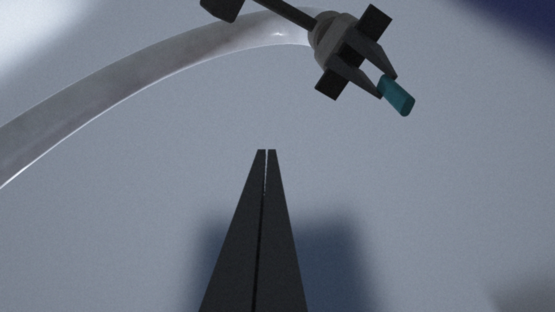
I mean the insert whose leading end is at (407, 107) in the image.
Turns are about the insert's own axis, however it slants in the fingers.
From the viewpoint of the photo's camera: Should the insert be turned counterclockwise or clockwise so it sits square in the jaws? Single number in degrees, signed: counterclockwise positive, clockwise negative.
-15

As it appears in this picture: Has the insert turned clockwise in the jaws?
No

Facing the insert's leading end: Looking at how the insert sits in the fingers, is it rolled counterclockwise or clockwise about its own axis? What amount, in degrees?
15 deg counterclockwise

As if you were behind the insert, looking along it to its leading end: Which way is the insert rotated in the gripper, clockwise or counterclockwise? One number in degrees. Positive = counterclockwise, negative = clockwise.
-15
